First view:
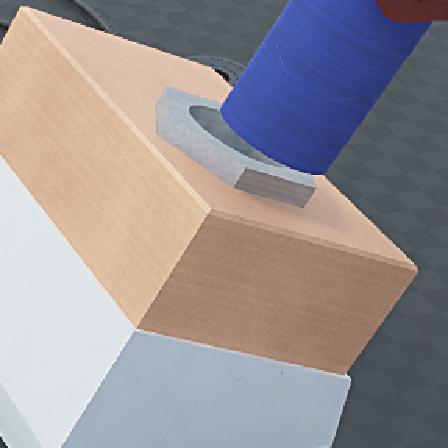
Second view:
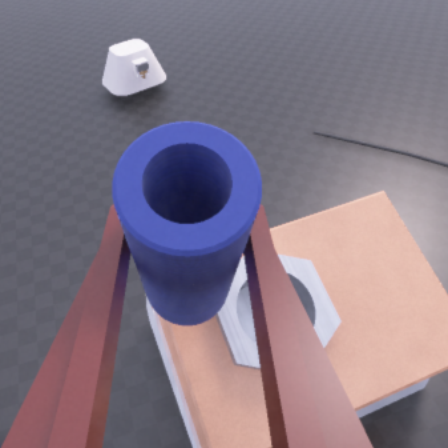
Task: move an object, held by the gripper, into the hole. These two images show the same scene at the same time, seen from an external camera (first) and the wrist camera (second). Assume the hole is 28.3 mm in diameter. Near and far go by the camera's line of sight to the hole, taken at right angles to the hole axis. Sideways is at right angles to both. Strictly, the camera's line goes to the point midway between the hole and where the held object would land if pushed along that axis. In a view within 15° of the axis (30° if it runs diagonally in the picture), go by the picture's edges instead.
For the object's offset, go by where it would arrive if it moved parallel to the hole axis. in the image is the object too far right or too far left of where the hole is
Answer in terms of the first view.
too far right
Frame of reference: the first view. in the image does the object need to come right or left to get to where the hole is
left
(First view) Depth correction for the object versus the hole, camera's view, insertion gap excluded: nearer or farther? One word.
farther
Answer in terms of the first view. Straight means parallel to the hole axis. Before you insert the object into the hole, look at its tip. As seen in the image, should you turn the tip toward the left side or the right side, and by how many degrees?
The right side, 2 degrees
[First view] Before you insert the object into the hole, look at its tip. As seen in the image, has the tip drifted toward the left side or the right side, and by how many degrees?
The left side, 2 degrees
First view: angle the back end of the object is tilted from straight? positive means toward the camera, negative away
+4°
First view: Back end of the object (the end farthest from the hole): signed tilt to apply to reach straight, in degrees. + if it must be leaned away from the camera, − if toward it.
4°
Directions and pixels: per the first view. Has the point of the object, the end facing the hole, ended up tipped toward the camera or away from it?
Away from it
